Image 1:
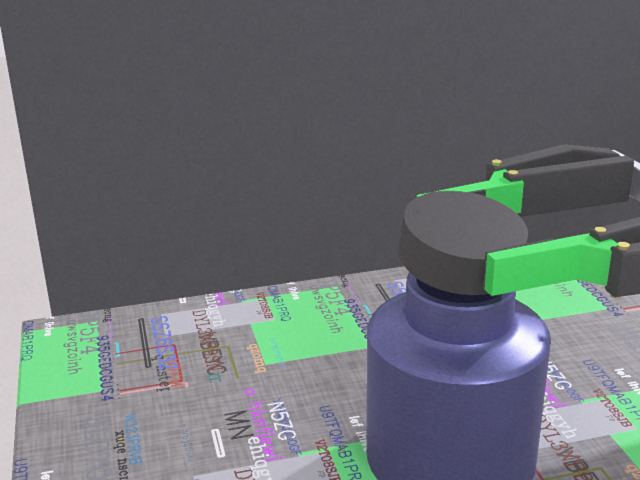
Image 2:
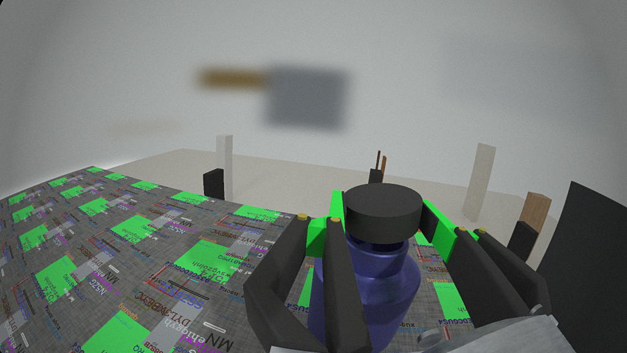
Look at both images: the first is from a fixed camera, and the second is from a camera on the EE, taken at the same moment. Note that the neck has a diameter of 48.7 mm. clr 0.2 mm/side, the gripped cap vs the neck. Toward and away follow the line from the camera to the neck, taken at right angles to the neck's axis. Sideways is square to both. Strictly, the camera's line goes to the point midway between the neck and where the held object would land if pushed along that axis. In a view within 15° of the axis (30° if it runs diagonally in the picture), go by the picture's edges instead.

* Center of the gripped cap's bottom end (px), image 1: (458, 258)
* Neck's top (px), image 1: (461, 280)
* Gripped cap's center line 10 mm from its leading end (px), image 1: (462, 239)
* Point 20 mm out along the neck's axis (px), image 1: (463, 240)
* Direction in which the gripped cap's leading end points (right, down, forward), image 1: [-0.09, 0.82, 0.56]
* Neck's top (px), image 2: (376, 236)
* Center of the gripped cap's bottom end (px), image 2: (381, 221)
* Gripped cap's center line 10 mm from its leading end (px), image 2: (382, 208)
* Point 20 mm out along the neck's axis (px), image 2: (382, 210)
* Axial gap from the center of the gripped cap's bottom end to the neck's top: 10.9 mm
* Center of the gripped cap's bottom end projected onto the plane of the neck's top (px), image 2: (378, 235)
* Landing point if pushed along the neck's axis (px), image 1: (456, 279)
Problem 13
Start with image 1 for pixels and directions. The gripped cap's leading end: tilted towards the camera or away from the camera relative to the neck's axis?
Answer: Away
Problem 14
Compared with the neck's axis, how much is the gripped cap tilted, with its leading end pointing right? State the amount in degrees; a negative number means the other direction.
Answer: -7
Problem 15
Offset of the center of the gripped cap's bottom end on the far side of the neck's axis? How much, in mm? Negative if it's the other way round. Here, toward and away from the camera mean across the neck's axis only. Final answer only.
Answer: 0.3
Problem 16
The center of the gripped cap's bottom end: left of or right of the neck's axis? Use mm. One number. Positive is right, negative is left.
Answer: -1.9
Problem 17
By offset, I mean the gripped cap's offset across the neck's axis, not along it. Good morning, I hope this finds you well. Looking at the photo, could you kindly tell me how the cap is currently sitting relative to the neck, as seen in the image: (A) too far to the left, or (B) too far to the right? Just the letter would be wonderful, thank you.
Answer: A
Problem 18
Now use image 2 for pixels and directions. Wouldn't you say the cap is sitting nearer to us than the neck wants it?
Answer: No
